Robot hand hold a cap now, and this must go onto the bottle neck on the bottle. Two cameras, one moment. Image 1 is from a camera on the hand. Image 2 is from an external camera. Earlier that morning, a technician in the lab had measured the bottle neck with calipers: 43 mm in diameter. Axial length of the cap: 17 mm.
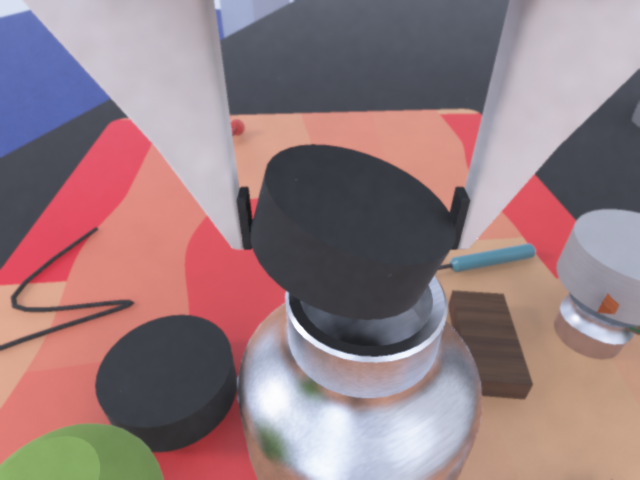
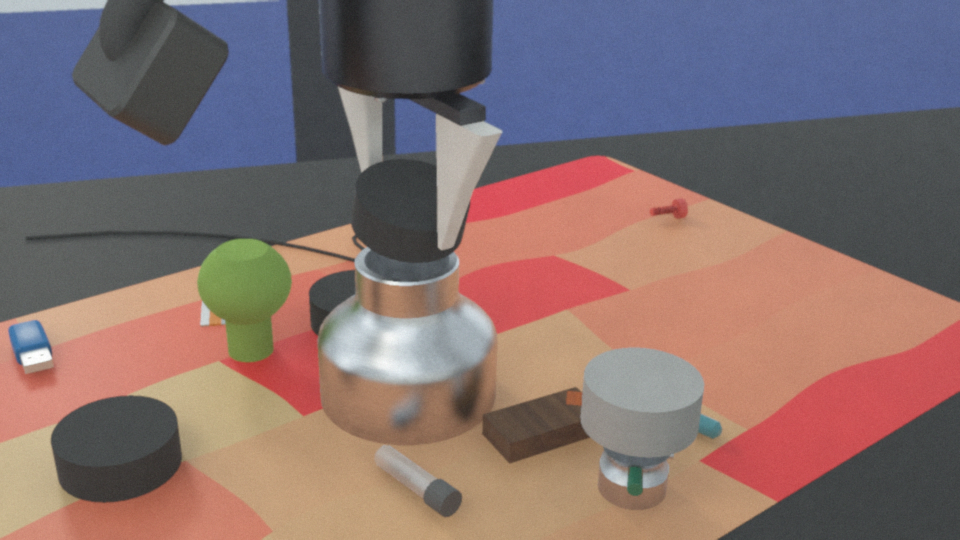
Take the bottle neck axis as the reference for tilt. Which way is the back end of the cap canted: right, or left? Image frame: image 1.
It's canted right.
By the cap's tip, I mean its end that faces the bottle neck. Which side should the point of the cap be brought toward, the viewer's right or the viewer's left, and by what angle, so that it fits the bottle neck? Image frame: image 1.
The viewer's right, 17°
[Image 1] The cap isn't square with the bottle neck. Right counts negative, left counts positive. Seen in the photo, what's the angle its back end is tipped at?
-17°
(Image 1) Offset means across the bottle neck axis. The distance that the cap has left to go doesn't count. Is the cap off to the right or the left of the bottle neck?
It's off to the left.
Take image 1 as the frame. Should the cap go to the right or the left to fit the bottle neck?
It should go to the right.
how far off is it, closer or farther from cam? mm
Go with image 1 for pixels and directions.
farther, 3.7 mm
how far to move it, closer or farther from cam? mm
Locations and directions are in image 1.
closer, 3.7 mm
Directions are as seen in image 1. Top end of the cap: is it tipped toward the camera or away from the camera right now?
away
